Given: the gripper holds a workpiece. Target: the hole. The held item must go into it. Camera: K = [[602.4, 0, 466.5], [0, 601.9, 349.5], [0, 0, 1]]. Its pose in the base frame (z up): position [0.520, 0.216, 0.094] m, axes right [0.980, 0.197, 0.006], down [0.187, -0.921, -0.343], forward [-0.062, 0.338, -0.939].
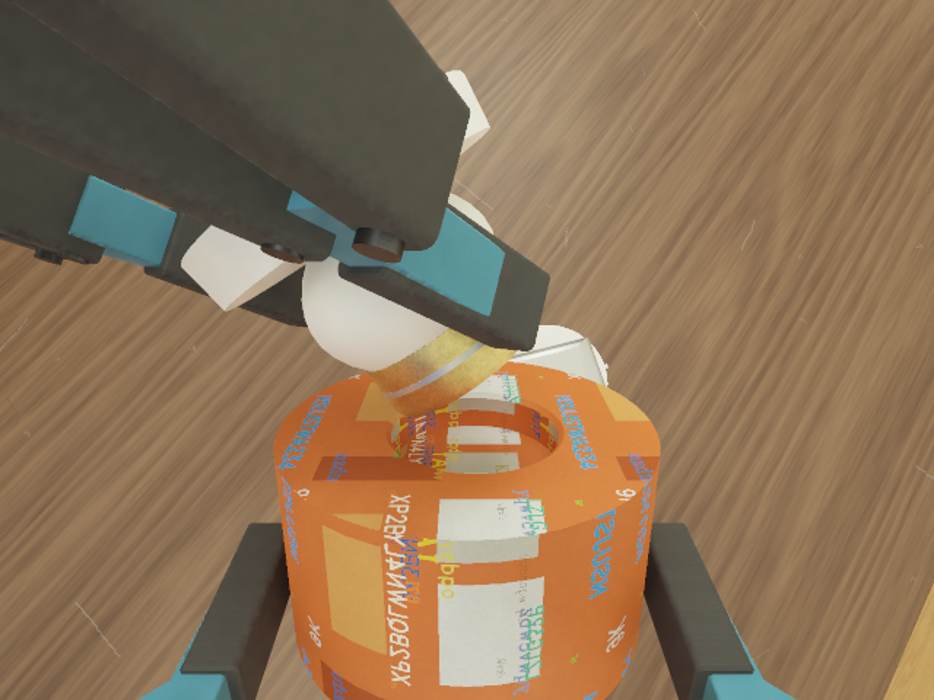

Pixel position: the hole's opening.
(474, 427)

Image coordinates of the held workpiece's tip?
(464, 369)

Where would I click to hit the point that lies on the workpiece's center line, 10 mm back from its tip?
(434, 327)

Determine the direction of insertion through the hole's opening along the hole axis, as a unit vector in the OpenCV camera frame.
[0.00, 0.94, 0.33]

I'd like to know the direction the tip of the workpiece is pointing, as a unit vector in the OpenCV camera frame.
[0.56, 0.80, 0.22]

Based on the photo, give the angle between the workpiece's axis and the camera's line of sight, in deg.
76 deg

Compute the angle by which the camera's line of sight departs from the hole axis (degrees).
63 deg

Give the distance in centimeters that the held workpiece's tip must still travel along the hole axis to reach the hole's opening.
1.13 cm

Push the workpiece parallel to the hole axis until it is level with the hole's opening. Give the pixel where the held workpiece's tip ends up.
(464, 423)

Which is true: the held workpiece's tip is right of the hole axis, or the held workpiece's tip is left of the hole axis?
left

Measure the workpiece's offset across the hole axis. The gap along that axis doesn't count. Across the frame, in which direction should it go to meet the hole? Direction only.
right

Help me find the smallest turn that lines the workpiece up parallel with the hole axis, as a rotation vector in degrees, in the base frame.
[-1, 22, -26]

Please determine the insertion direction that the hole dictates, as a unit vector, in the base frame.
[0.16, -0.76, -0.64]

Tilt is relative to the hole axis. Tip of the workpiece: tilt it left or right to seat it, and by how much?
Left by 34°

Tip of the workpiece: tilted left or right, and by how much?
Right by 34°

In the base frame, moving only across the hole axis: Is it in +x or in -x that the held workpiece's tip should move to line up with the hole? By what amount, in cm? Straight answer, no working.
+x, 0.21 cm

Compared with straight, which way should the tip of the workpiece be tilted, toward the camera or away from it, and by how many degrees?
Away from the camera, 4°

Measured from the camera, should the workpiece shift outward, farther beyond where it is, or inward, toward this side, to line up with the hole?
Inward

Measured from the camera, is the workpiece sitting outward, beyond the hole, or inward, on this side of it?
Outward

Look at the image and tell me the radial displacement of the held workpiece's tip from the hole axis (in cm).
0.27 cm
